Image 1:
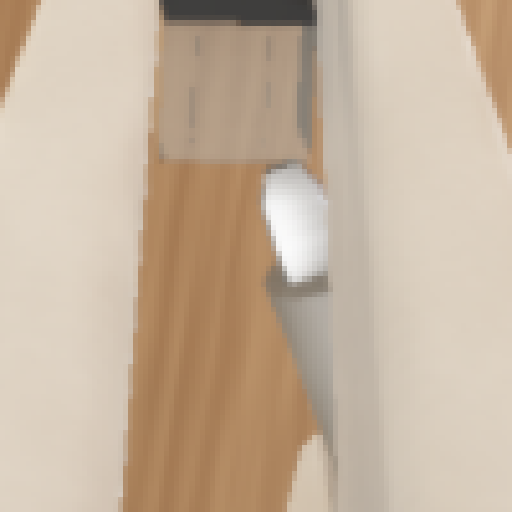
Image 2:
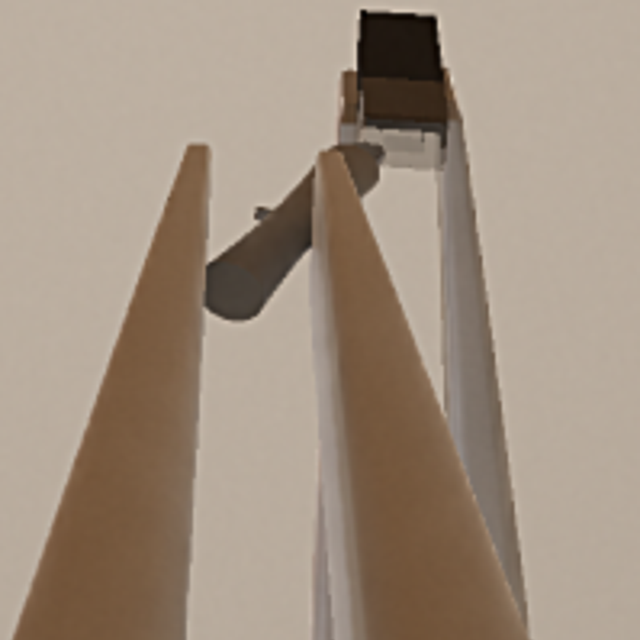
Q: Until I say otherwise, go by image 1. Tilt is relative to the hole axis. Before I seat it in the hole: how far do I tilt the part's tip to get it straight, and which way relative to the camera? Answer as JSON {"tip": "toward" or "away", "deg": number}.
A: {"tip": "away", "deg": 12}
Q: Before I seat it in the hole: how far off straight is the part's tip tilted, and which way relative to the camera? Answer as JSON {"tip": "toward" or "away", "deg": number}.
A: {"tip": "toward", "deg": 12}
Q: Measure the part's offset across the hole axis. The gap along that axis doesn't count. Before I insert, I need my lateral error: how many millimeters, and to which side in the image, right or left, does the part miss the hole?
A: 3.1 mm, right
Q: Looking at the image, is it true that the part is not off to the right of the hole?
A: No
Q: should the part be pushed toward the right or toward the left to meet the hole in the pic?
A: toward the left
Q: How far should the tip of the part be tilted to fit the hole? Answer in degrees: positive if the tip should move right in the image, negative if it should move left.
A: +18°
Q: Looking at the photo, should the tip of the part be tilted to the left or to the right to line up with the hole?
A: To the right.
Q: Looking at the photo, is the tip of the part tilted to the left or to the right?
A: To the left.
